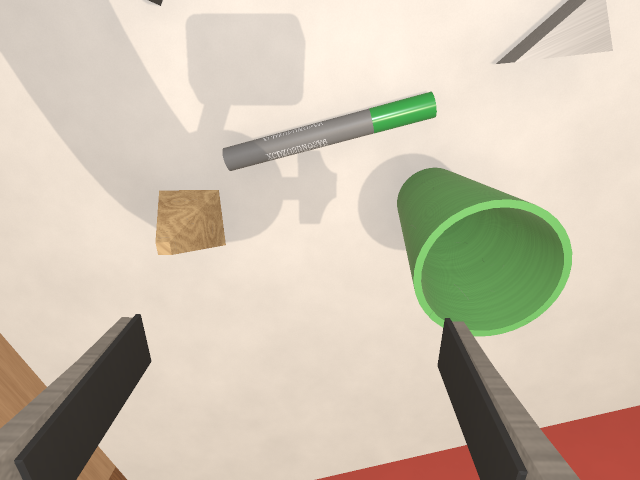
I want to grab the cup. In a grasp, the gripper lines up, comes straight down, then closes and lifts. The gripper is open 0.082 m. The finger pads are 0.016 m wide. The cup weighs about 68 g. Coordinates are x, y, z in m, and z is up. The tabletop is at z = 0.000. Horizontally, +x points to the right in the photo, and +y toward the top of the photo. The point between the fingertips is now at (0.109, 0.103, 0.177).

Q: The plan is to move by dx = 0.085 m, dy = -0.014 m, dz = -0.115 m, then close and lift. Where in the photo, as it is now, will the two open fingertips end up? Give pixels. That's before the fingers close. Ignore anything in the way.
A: (387, 232) and (532, 233)

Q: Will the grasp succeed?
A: Yes.
